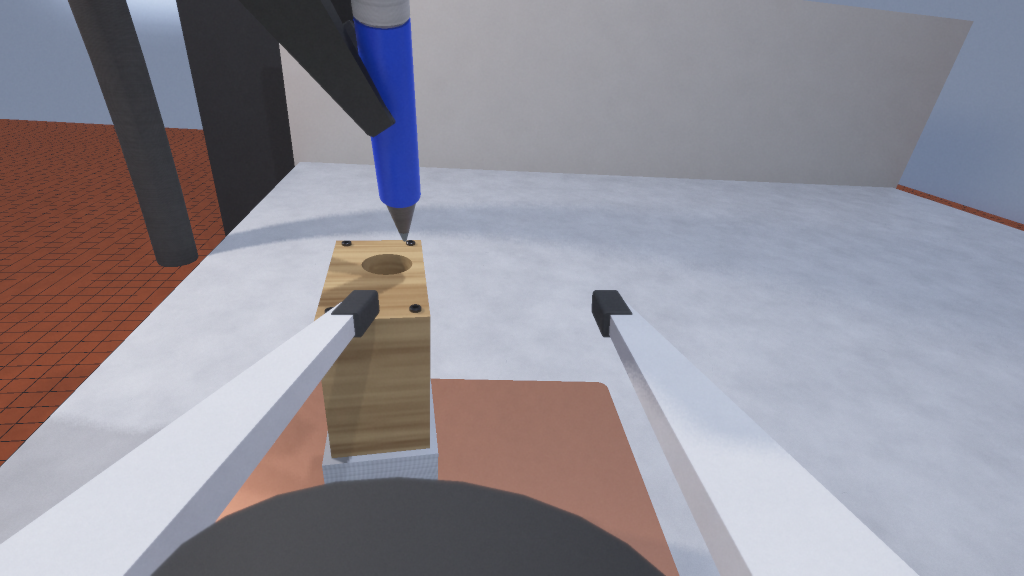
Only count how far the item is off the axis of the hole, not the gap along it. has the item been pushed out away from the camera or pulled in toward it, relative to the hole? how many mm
pulled in toward the camera, 12.1 mm
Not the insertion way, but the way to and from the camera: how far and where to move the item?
12.1 mm farther from the camera
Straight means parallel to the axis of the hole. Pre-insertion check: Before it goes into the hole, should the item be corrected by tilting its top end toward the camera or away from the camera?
Its top end should be tilted 23° away from the camera.
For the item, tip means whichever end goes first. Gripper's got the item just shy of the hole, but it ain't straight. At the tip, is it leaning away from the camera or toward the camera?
Away
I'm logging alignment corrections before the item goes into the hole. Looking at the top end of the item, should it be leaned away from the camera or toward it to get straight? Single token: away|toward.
away
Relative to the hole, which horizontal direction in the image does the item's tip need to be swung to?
Left
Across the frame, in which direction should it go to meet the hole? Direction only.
left
